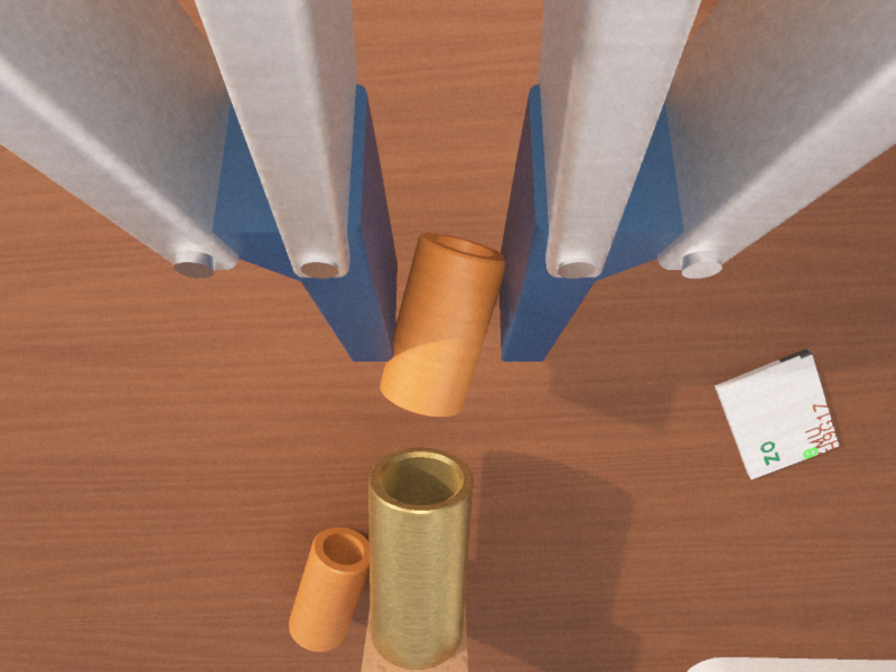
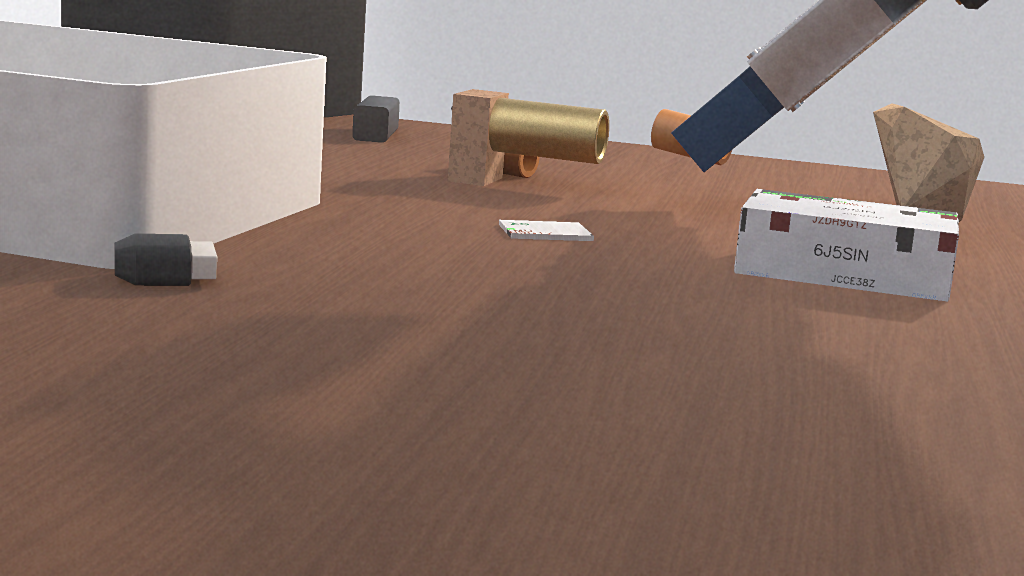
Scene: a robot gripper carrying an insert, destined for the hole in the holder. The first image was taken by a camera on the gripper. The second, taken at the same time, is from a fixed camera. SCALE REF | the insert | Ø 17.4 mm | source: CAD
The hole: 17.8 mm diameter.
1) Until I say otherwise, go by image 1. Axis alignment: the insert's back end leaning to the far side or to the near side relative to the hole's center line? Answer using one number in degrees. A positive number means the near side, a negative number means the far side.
-5
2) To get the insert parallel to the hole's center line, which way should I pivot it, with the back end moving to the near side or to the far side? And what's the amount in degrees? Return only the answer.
5° to the near side
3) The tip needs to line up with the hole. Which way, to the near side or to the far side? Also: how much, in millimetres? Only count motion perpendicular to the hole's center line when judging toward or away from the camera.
7 mm to the far side
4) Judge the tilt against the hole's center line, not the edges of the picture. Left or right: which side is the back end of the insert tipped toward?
Right
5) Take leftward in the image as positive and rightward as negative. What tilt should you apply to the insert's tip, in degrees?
-13°
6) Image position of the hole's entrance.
(421, 476)
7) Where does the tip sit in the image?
(421, 395)
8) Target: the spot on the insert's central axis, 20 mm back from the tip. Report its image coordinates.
(448, 303)
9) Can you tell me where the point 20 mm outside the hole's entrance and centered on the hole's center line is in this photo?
(423, 400)
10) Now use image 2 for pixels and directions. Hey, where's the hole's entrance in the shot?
(602, 137)
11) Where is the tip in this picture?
(660, 128)
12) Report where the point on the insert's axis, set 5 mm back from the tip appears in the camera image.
(670, 131)
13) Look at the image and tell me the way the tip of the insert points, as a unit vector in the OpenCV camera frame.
[-0.84, -0.28, 0.46]
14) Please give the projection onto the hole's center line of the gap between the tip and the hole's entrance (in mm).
25
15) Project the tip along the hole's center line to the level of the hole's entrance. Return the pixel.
(603, 122)
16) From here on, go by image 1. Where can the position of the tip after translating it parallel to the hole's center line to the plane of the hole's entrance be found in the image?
(419, 495)
